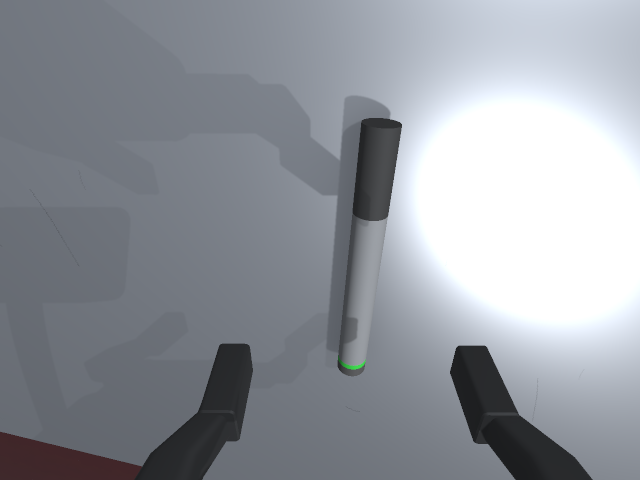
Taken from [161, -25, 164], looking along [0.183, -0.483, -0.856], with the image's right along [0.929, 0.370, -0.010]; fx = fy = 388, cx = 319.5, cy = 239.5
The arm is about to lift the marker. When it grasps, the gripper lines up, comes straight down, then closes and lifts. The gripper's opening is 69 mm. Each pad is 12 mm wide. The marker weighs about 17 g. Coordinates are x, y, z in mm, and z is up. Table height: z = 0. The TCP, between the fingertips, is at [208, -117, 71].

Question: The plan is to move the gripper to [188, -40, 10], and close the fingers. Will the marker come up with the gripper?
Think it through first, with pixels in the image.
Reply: Open fingertips: [285, 82] and [470, 82]
Their height above the table: 10 mm
Way in: clear.
Between the pads: nothing. They close 9 mm to the side of it.
Answer: No.

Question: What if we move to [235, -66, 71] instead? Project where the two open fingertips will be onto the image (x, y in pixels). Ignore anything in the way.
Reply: [389, 269] and [625, 270]

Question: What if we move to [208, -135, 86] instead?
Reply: [229, 425] and [436, 427]
